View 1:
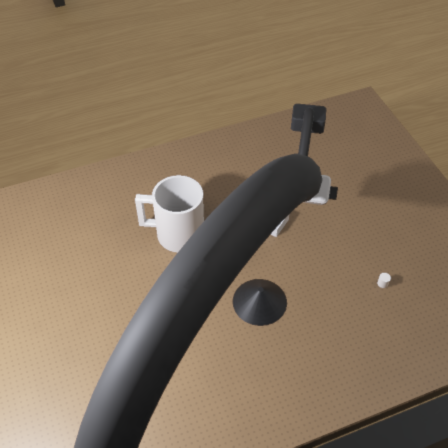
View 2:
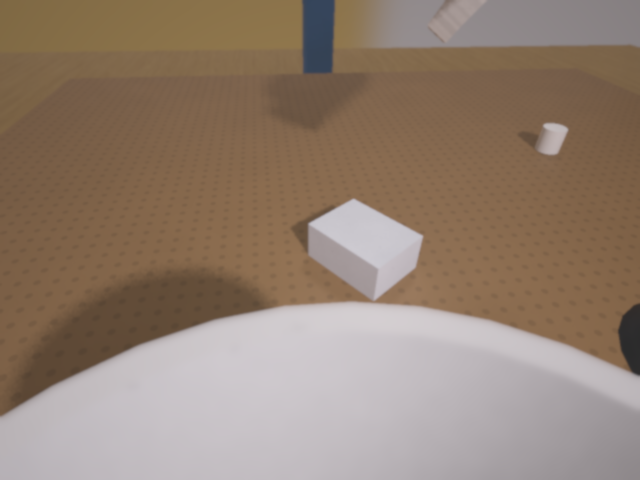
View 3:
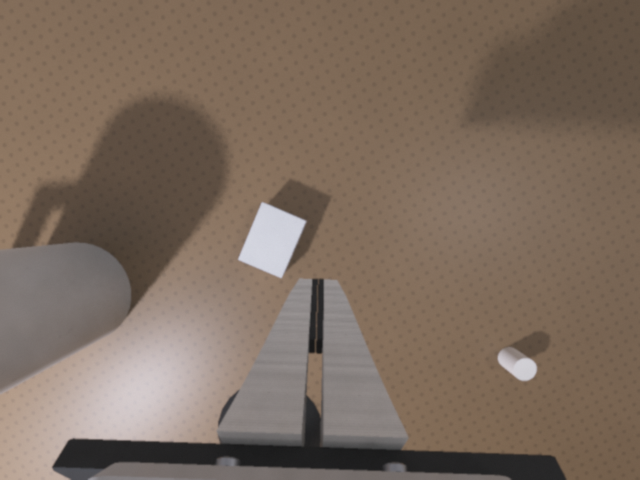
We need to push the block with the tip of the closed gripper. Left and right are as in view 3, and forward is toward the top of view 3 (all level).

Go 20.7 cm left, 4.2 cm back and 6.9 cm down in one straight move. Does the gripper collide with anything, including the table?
Yes.
